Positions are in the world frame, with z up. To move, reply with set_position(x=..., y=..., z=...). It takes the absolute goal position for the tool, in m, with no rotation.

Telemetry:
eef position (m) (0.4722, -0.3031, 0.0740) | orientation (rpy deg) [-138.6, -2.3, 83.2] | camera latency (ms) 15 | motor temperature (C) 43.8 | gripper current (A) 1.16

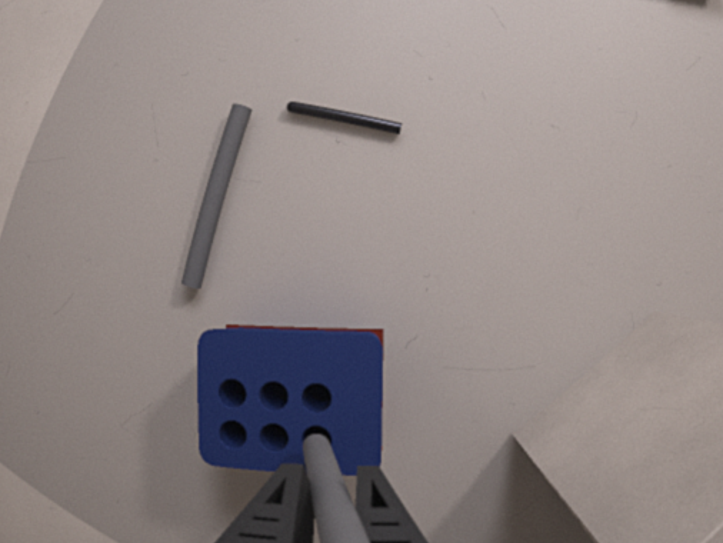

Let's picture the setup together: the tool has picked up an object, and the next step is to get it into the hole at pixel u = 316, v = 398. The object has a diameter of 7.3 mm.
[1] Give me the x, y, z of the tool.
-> (0.4722, -0.3031, 0.0740)
